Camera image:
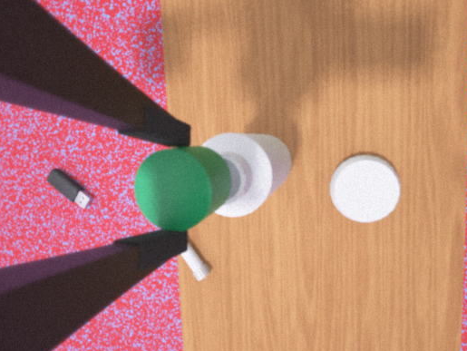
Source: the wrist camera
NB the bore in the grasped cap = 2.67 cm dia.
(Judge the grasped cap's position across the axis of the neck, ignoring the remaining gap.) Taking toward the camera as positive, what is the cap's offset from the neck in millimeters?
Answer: -3 mm
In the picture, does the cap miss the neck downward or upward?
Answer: It misses upward in the picture.
